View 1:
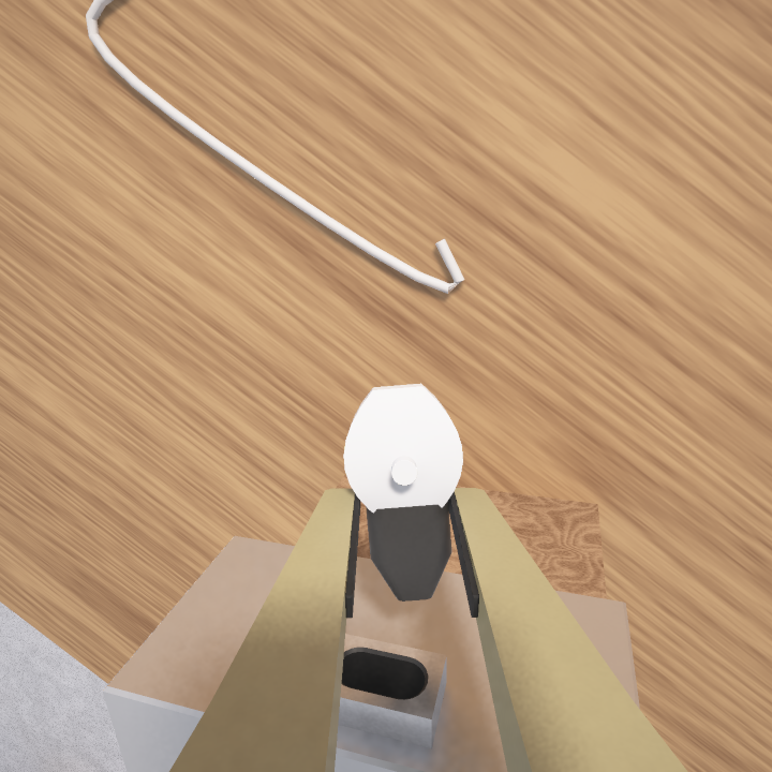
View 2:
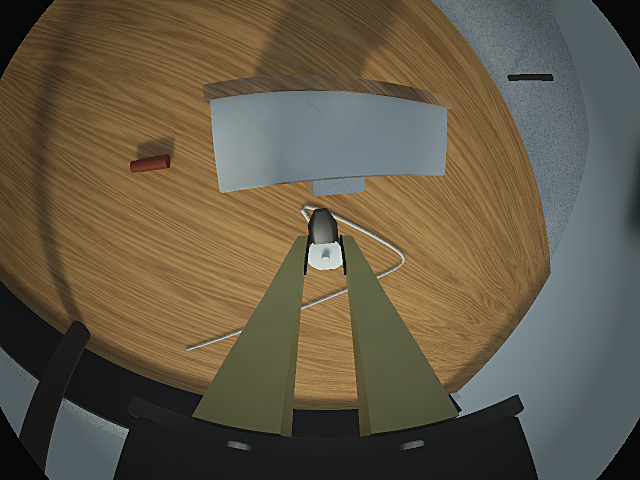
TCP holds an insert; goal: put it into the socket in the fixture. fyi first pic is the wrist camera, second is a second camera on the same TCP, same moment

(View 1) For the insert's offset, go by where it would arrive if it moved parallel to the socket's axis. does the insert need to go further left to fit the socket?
yes
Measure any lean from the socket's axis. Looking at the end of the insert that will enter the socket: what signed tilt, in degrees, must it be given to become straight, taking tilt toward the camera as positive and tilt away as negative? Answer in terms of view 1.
-15°
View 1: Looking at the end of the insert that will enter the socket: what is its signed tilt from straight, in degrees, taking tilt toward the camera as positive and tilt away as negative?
15°
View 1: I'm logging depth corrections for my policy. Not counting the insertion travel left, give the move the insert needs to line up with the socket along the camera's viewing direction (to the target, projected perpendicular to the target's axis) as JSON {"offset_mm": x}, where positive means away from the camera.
{"offset_mm": -7.9}
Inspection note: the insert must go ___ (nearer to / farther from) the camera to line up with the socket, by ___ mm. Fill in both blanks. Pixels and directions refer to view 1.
Nearer to, 7.9 mm
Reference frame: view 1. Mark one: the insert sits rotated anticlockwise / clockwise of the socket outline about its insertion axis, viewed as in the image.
anticlockwise
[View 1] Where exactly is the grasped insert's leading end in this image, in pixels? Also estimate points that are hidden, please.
(414, 596)
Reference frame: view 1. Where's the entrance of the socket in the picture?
(380, 672)
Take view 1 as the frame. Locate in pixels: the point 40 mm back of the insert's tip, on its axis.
(399, 405)
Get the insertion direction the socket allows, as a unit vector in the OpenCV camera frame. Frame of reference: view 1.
[0.03, 0.92, 0.38]
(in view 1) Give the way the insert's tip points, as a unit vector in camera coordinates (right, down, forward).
[0.08, 0.99, 0.13]
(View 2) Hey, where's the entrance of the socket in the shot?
(334, 190)
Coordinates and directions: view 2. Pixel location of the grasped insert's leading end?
(320, 210)
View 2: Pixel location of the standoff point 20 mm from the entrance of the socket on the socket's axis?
(335, 229)
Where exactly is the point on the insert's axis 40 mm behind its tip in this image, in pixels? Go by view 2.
(326, 262)
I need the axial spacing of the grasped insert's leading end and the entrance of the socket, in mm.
11.9 mm
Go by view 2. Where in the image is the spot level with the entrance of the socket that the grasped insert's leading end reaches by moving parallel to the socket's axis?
(319, 188)
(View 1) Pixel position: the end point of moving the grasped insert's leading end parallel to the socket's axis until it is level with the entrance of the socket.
(415, 640)
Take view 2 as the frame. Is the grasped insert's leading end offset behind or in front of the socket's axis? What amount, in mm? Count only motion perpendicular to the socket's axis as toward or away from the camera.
behind, 7.8 mm
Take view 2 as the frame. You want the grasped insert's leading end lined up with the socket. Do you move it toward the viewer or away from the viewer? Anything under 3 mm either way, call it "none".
toward
